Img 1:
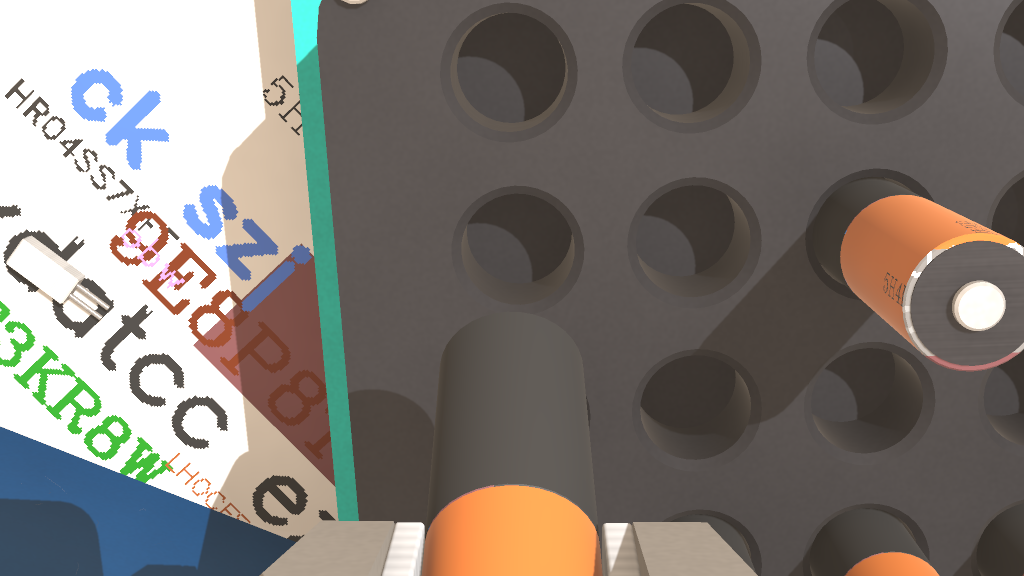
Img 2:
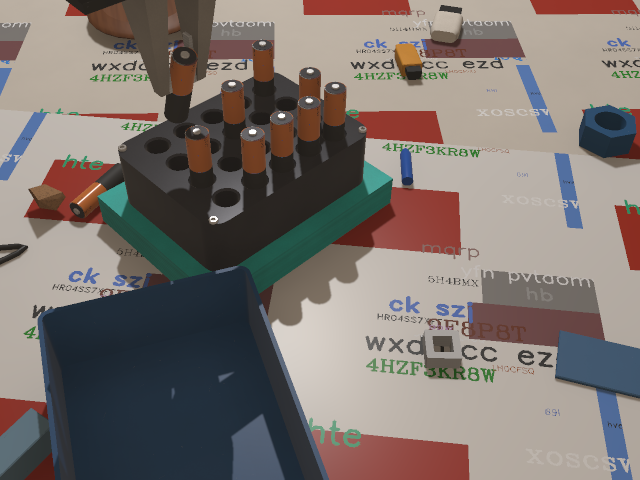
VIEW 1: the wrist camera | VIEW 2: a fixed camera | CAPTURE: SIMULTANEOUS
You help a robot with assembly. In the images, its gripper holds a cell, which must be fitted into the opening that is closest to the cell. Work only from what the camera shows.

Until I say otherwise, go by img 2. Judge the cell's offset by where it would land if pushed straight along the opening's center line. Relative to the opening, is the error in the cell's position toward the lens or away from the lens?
Toward the lens

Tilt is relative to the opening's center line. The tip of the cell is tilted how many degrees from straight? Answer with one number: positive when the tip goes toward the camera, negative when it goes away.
-16°

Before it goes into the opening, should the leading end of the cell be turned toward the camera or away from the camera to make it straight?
toward

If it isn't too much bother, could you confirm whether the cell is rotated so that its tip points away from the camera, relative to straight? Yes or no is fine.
Yes

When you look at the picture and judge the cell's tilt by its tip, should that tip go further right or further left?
The tip should go further right.

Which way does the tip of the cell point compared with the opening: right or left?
Left

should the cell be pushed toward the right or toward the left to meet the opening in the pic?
toward the left

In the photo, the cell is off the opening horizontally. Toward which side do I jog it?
The left side

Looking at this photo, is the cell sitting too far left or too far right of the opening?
It's sitting too far right.
